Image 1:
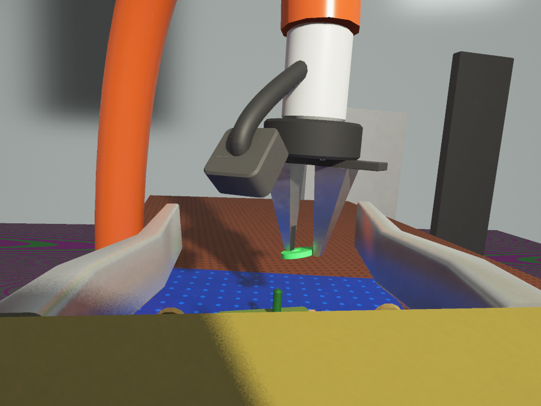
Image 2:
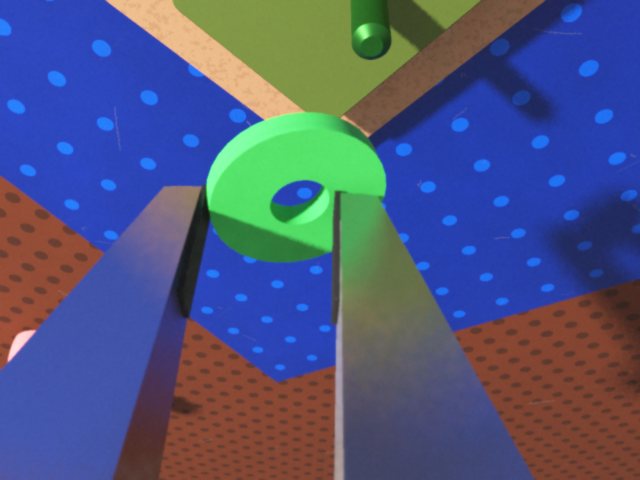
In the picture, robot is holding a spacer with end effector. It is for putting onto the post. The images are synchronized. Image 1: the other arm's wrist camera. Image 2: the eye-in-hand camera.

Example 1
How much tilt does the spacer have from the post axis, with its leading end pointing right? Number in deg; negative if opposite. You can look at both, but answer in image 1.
13
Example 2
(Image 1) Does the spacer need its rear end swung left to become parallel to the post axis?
No
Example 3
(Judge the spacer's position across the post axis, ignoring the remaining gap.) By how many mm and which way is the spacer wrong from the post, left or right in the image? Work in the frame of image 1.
15 mm right
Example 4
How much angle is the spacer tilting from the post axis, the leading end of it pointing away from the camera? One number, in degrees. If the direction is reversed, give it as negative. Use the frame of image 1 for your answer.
-7
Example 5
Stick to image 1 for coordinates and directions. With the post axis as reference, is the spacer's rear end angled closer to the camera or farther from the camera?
Farther
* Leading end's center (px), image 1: (298, 255)
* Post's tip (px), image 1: (278, 289)
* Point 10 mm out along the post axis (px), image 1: (278, 278)
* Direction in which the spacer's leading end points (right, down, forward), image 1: [0.16, 0.99, 0.03]
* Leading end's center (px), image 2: (294, 184)
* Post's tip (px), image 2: (371, 46)
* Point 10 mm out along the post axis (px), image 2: (373, 75)
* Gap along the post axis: 32 mm
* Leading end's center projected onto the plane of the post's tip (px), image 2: (302, 78)
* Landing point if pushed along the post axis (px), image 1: (295, 290)
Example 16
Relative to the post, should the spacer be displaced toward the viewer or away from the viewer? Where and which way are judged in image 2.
Toward the viewer
